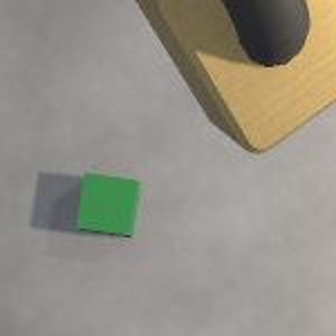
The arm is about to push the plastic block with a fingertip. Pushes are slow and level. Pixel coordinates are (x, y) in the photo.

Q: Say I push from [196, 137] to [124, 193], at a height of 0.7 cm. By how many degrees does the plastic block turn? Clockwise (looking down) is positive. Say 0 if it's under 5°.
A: 0
